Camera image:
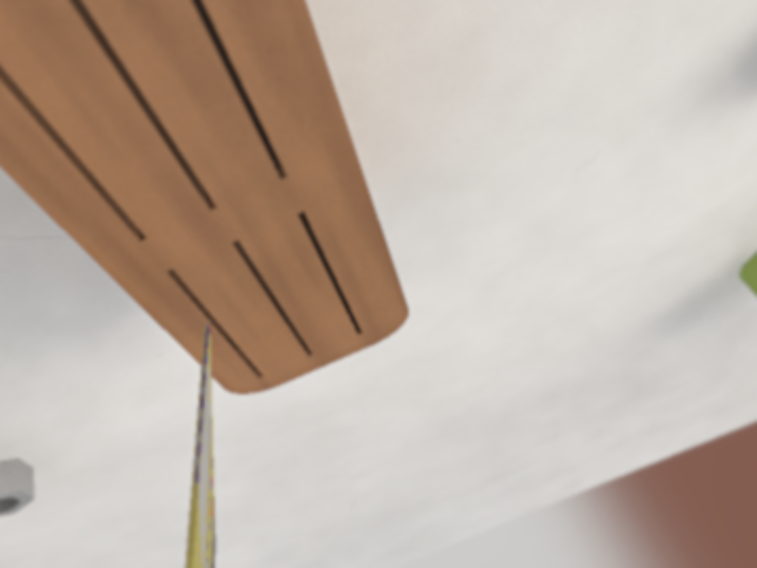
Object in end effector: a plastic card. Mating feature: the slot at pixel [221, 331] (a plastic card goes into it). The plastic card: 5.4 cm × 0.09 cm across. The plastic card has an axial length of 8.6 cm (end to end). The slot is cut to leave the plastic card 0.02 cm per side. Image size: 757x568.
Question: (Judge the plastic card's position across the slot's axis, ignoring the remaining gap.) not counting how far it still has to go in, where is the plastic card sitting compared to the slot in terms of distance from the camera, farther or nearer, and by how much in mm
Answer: farther, 1.9 mm
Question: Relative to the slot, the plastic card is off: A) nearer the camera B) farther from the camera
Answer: B
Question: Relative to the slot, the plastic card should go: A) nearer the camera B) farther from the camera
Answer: A
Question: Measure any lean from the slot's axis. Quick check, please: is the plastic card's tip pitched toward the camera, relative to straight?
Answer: No
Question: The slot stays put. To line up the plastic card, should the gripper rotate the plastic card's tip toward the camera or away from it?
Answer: Rotate the tip 22.0° toward the camera.
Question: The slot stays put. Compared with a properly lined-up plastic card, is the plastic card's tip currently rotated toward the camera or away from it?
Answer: The tip is rotated 22.0° away from the camera.
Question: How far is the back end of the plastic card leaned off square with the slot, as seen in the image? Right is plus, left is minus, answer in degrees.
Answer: -13.5°
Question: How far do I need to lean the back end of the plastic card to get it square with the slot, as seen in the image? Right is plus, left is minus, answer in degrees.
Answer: 13.5°
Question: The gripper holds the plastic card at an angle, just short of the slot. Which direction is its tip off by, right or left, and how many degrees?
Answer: Right, 13.5 degrees
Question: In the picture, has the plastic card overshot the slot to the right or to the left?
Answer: It has overshot to the left.
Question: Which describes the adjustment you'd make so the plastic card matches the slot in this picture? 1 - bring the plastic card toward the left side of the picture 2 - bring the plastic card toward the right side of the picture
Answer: 2
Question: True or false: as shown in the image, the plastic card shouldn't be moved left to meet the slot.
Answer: True
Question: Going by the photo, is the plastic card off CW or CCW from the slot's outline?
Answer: It's off 20.7° CW.
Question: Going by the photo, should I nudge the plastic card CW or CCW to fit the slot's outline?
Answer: Nudge it 20.7° CCW.
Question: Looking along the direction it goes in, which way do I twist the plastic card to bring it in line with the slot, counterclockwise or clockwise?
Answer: Twist it 20.7° counterclockwise.
